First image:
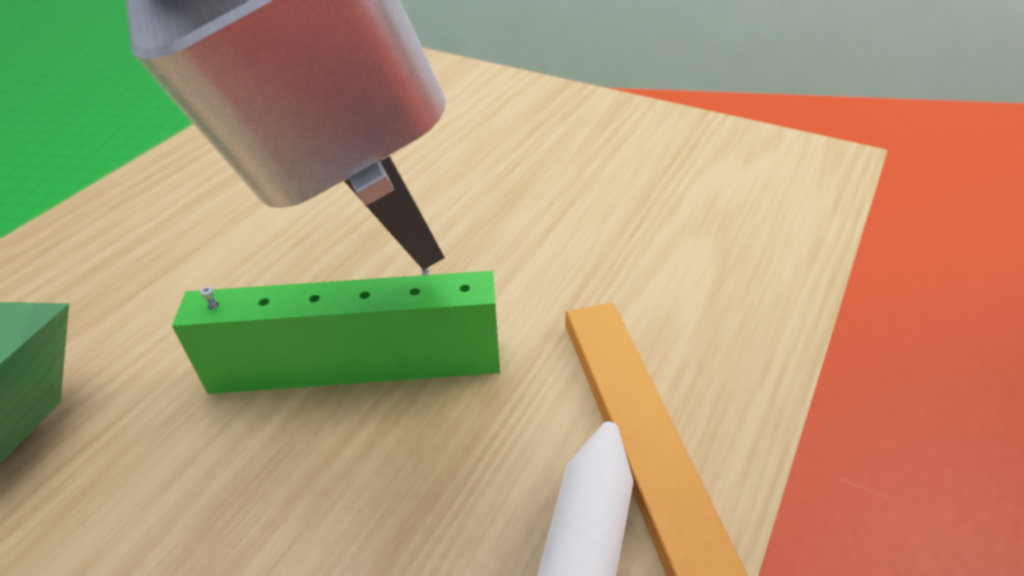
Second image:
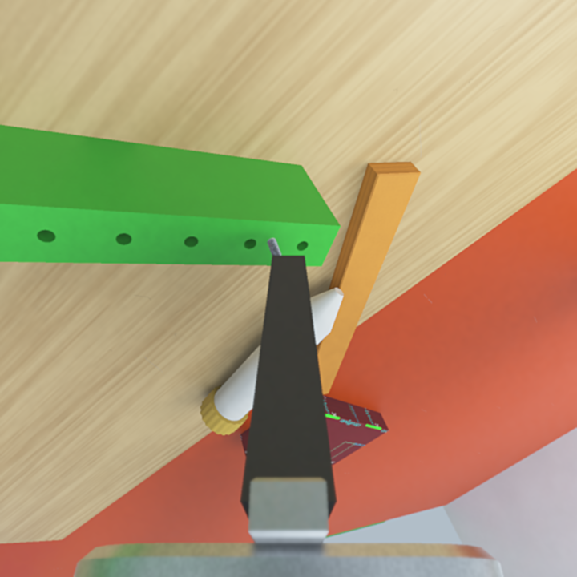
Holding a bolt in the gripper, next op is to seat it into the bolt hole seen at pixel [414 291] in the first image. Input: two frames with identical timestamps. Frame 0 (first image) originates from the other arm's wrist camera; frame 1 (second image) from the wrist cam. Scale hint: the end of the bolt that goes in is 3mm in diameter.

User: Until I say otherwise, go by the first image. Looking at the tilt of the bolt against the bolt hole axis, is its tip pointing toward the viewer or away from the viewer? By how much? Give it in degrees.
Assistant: Unclear from this view: somewhere between 13.0° toward and 26.0° away. A closer look or another angle would help.
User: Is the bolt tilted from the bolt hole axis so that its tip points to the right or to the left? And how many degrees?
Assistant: Unclear from this view: somewhere between 21.0° left and 18.0° right. I'd look again from closer, or from another side.
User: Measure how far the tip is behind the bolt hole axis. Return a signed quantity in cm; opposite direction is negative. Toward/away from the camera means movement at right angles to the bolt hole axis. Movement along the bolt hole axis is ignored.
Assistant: +0.46
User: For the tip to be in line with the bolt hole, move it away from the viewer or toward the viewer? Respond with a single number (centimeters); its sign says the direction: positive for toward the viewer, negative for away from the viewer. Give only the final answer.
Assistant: +0.46
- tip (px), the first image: [425, 273]
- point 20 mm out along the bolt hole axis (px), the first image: [407, 252]
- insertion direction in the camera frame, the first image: [0.03, 0.73, 0.68]
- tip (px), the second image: [271, 240]
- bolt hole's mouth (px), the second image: [250, 244]
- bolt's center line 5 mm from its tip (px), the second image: [275, 252]
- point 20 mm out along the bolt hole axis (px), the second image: [266, 286]
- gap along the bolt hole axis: 0.46 cm
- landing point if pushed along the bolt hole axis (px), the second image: [267, 232]
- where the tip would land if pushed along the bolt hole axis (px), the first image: [426, 281]
